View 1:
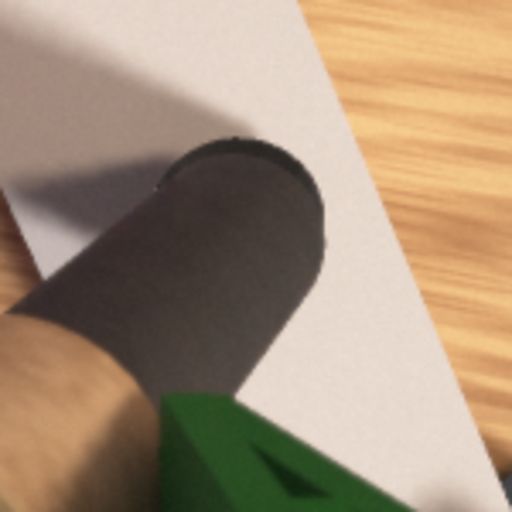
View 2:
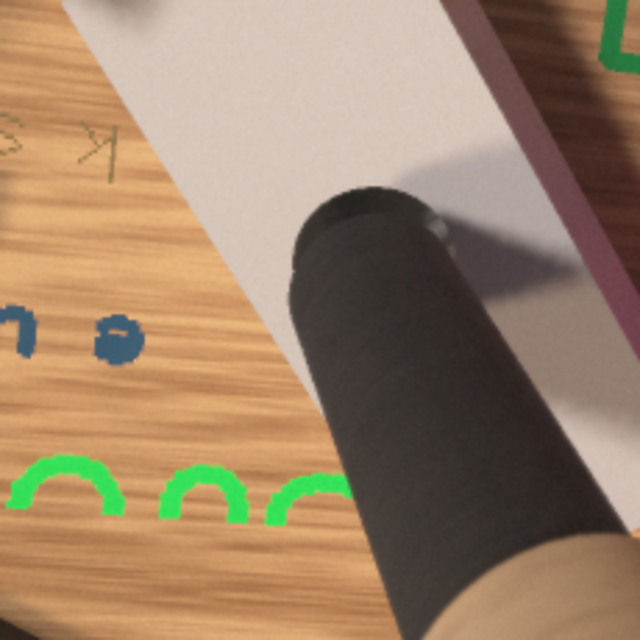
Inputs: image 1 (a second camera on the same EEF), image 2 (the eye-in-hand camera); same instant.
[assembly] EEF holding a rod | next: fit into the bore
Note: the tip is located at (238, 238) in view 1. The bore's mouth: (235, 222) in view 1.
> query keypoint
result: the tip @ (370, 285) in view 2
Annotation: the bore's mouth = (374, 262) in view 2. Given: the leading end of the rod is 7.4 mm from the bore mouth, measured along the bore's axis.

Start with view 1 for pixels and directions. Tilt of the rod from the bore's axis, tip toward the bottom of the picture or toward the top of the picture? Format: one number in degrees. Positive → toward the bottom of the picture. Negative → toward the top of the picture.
0
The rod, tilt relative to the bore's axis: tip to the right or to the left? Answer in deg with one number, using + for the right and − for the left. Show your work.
Tip at (238, 238)
50 mm back along its center line: (120, 361)
If it were straight, that would be at (260, 378)
The difference has a component of 140.0 px to the left
At about 11.67 px/mm, that's 140.0 / 11.67 = 12.0 mm
Its tail end leans asin(12.0 / 50) = 14° that way, so its tip points to the right
=> 14
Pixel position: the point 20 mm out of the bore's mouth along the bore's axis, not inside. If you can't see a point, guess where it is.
(242, 267)
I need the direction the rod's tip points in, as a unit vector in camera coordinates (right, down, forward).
[0.40, -0.28, 0.87]
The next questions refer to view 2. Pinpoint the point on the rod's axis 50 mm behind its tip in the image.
(467, 484)
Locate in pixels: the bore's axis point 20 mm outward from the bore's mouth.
(362, 327)
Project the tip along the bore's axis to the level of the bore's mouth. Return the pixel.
(374, 262)
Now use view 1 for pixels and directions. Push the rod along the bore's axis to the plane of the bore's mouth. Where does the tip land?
(235, 222)
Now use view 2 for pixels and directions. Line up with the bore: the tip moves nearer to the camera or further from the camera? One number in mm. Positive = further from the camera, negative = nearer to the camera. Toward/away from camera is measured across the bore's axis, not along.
0.0
